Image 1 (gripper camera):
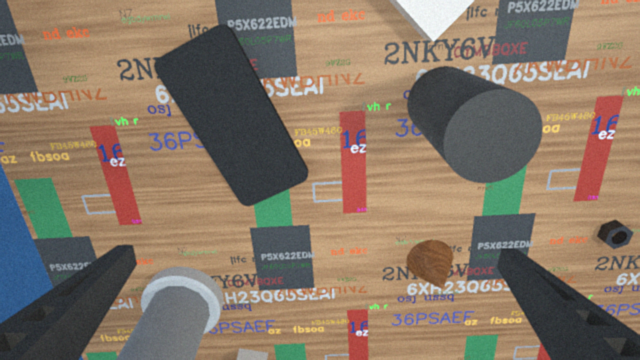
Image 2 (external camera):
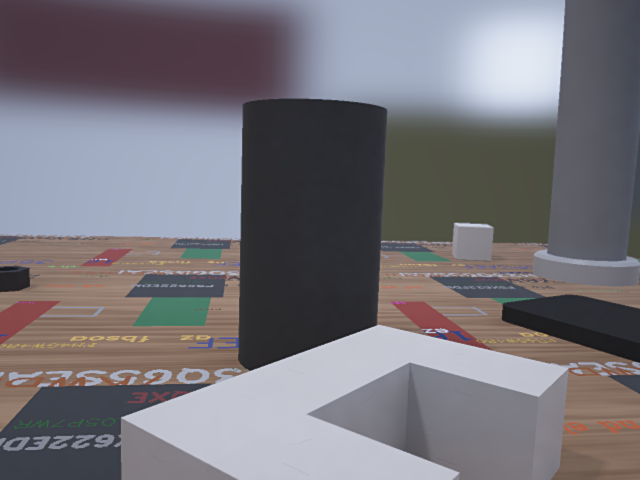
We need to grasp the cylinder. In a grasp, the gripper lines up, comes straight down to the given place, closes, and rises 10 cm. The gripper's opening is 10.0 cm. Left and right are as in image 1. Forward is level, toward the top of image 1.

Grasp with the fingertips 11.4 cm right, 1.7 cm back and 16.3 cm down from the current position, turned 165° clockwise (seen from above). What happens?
It's held firmly, and lifts cleanly.
